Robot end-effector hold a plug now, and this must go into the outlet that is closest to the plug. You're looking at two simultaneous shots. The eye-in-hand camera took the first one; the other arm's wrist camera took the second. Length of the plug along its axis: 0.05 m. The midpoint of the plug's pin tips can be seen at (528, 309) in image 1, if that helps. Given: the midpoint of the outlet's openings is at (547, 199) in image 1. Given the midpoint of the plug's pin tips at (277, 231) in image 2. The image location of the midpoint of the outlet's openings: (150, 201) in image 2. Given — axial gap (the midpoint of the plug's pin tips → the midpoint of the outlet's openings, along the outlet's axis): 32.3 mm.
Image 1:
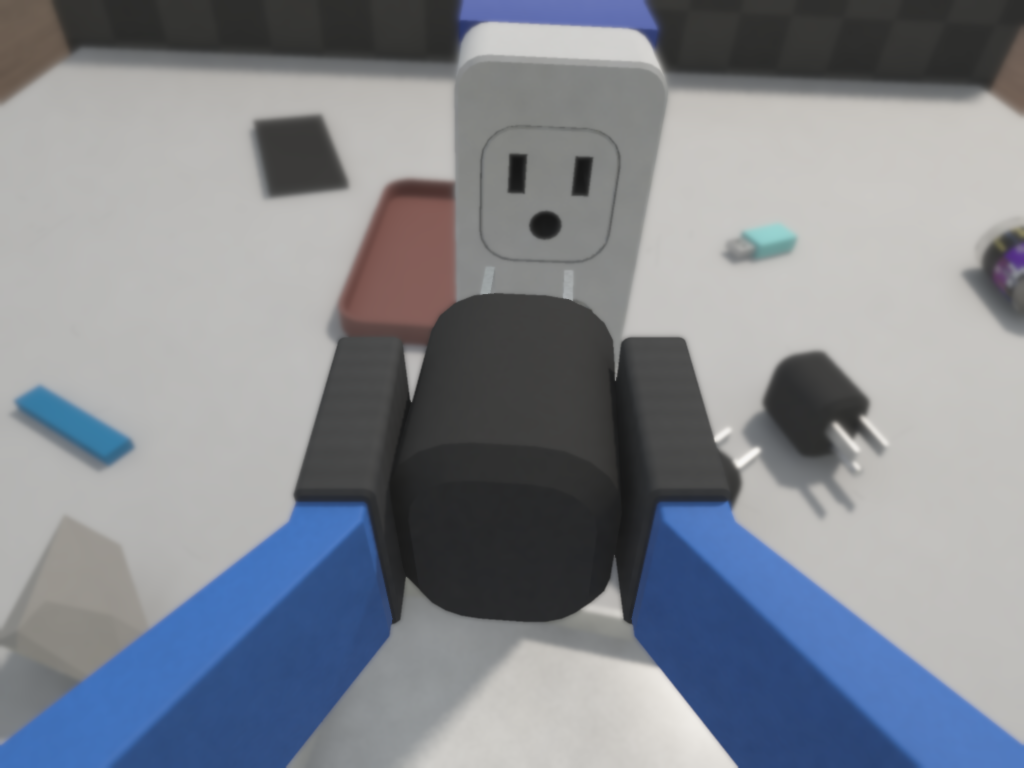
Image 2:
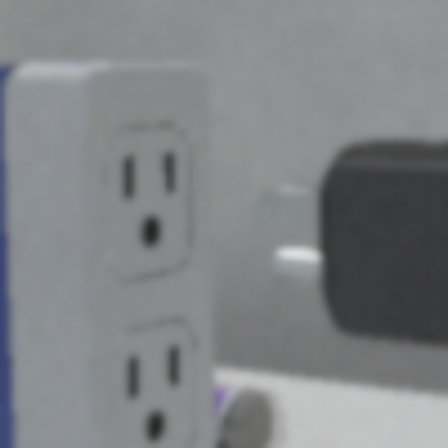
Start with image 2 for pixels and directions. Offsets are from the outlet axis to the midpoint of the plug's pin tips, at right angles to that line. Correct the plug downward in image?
No
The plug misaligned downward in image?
Yes
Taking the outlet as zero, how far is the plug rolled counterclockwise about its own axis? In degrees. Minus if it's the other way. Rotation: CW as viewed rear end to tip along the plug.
3
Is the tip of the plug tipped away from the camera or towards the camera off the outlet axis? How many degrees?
away, 5 degrees
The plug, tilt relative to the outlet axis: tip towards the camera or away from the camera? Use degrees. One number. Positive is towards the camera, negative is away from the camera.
-5
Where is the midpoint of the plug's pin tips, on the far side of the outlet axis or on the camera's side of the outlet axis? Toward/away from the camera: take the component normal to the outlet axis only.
camera's side
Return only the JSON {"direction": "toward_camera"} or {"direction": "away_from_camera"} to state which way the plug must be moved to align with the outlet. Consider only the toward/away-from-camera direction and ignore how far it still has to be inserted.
{"direction": "away_from_camera"}
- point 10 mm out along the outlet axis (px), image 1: (549, 224)
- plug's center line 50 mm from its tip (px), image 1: (502, 559)
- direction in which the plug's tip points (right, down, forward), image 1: [0.08, -0.66, 0.75]
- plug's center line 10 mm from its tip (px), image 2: (322, 234)
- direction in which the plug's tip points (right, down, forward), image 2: [-0.74, -0.04, 0.67]
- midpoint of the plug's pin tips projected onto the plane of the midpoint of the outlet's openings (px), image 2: (137, 222)
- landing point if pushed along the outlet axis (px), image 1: (525, 214)
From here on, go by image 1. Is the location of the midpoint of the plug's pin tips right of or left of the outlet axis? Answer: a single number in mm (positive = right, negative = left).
-4.5
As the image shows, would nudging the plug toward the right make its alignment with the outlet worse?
No
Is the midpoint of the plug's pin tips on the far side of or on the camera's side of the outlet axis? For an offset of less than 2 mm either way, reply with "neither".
far side
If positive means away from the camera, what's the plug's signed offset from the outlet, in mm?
+3.1 mm
